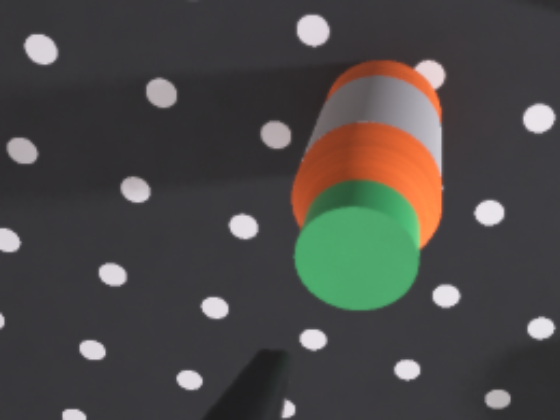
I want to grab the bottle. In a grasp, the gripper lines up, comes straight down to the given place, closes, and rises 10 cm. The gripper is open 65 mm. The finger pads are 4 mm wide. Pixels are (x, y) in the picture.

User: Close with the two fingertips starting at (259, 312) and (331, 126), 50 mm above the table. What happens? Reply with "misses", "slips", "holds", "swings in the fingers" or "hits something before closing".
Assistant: hits something before closing
